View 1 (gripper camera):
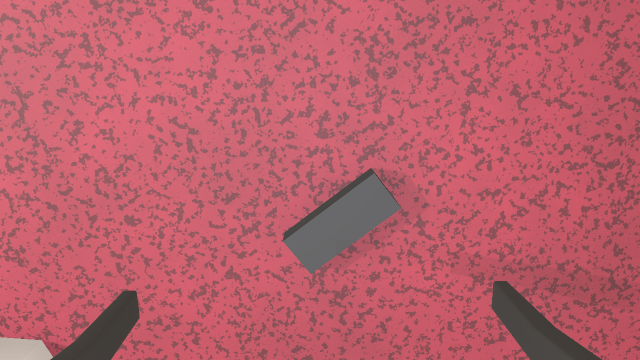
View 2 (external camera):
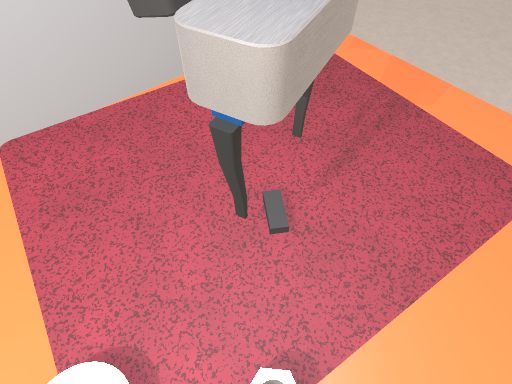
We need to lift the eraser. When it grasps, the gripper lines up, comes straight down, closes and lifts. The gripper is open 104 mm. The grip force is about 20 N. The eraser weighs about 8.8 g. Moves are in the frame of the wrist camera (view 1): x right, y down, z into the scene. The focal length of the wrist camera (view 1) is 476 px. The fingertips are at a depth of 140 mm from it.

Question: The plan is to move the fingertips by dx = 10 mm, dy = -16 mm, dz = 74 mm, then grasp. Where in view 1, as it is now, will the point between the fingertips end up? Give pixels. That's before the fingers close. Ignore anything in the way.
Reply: (339, 222)

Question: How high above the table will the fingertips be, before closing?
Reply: 5 mm

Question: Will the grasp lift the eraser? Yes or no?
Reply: Yes

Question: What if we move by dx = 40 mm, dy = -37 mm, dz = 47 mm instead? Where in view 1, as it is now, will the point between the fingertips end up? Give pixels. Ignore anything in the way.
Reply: (419, 175)
